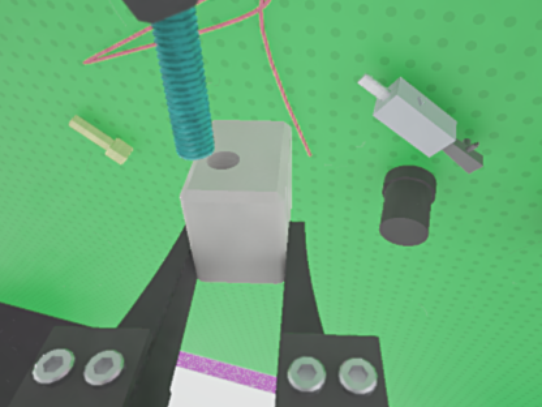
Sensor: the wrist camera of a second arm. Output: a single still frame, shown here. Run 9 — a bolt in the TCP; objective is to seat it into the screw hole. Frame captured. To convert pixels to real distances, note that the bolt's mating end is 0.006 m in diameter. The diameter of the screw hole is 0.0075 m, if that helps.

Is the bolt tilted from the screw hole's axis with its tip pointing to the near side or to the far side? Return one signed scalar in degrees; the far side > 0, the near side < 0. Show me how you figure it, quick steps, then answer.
Tip at (196, 150)
10 mm back along its center line: (185, 89)
If it were straight, that would be at (185, 89)
The difference has a component of 0.0 px to the far side
At about 3.03 px/mm, that's 0.0 / 3.03 = 0.0 mm
Its tail end leans asin(0.0 / 10) = 0° that way
=> 0

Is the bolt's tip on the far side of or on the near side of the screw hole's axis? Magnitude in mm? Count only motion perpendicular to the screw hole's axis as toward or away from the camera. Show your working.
Tip at (196, 150), screw hole at (223, 160)
Gap along the axis ≈ 18.0 mm
Pushed straight in, it lands at (210, 234)
Its miss has a component of 71.2 px to the near side
Scale that way ≈ 3.02 px/mm
Offset = 71.2 / 3.02 = 23.6 mm
=> Near side, 23.6 mm

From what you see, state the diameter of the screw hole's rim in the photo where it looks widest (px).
33 px

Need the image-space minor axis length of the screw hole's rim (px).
18 px

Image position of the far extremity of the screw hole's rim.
(221, 151)

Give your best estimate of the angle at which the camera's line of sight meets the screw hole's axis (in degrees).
57°

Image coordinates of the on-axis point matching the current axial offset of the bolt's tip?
(213, 84)
